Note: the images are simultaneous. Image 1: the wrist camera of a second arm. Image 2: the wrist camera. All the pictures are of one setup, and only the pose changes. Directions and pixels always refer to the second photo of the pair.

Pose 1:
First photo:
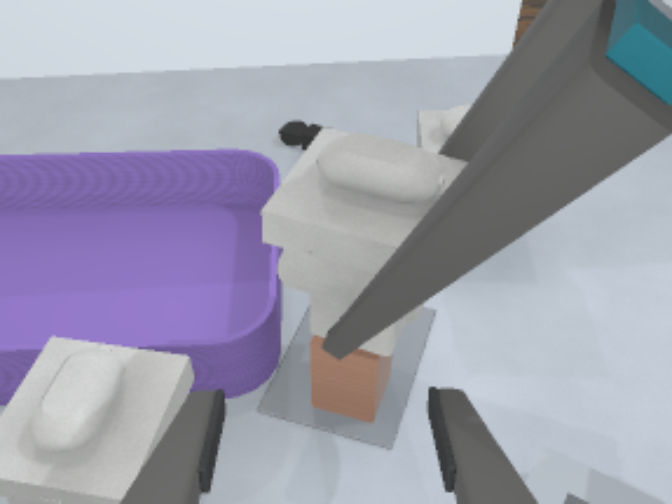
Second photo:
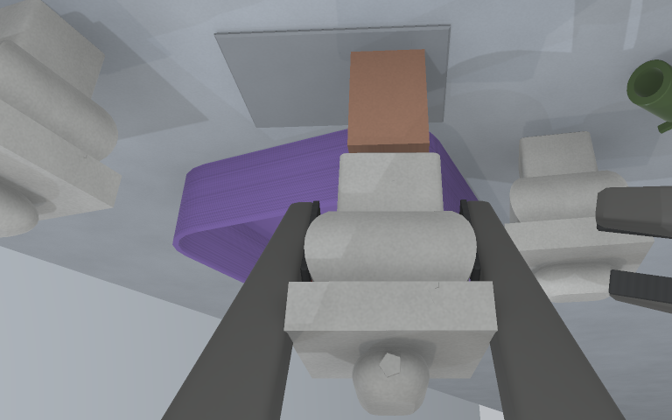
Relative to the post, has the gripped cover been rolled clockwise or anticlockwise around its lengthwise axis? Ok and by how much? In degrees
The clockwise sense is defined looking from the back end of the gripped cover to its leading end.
clockwise, 2.1°
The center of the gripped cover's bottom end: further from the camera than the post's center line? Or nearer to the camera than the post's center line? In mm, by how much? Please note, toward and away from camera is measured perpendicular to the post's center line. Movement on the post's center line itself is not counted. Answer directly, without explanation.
nearer, 2.7 mm
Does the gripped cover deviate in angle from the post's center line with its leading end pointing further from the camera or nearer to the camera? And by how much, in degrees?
further, 2.7°
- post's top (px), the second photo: (389, 164)

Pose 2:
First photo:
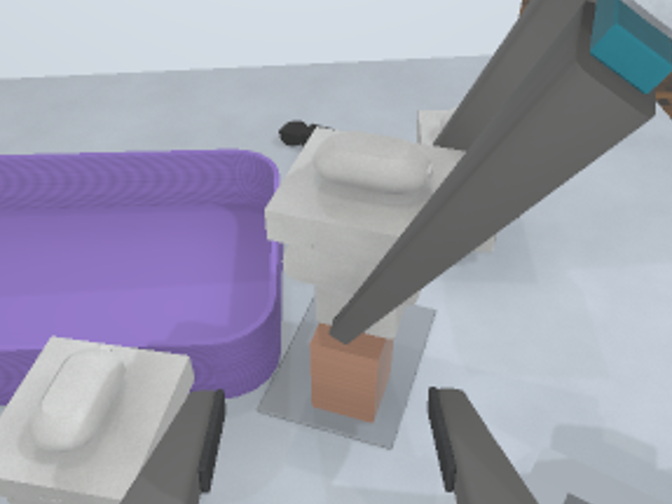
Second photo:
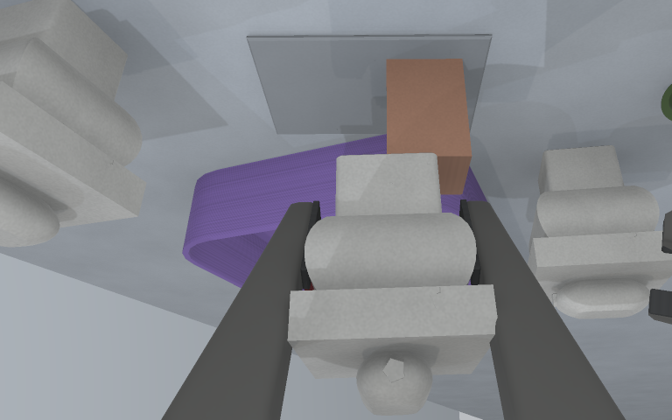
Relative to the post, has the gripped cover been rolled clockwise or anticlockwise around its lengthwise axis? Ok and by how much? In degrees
anticlockwise, 0.3°
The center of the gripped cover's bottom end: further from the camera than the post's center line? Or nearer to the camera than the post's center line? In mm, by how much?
nearer, 1.0 mm
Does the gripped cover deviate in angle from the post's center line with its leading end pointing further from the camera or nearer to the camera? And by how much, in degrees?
nearer, 0.1°
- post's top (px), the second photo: (426, 176)

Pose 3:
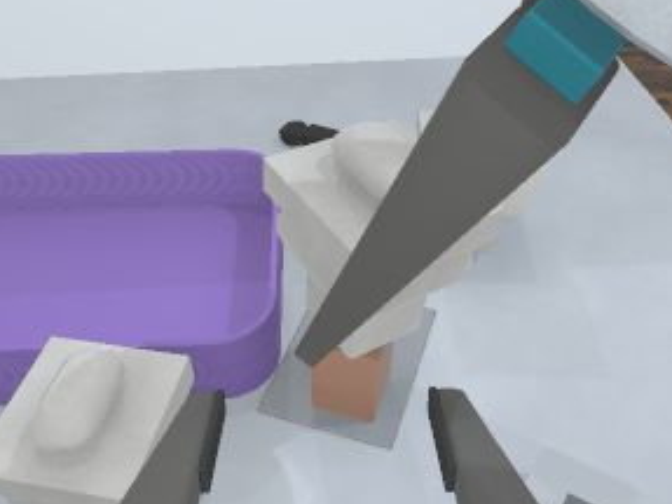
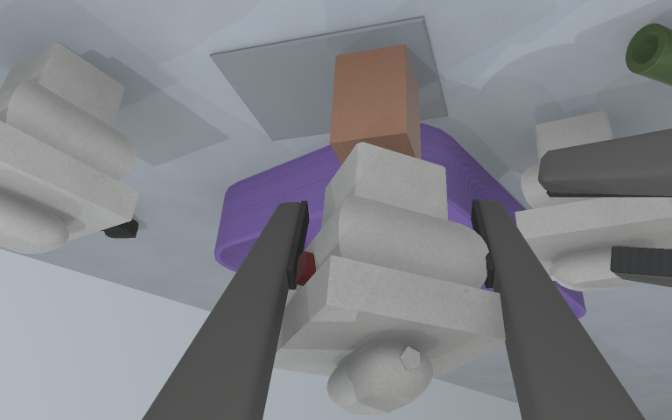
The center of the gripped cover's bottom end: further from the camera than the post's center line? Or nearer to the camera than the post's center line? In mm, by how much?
nearer, 4.0 mm
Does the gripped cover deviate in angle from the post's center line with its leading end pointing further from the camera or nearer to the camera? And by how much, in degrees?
further, 3.9°
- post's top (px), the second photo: (377, 158)

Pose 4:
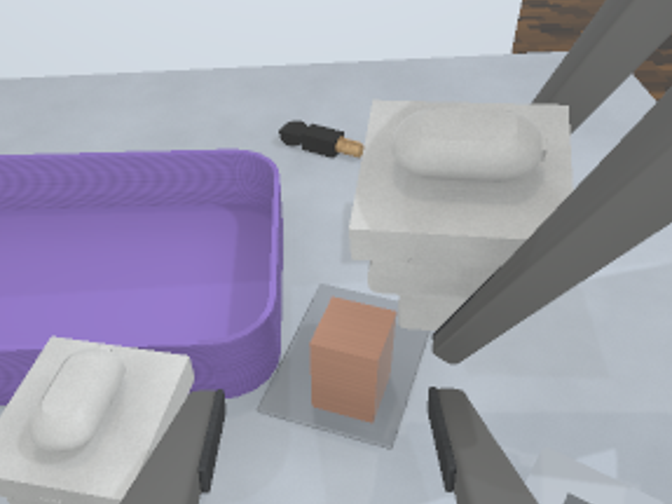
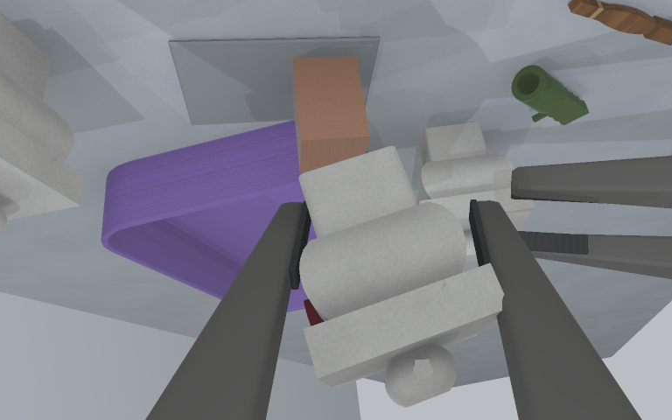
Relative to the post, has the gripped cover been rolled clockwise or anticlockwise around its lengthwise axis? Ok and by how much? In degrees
anticlockwise, 9.2°
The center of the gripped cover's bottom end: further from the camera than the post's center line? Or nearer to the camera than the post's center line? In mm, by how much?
nearer, 29.6 mm
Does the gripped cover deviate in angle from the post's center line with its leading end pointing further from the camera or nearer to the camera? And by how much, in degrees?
nearer, 2.7°
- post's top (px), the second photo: (333, 155)
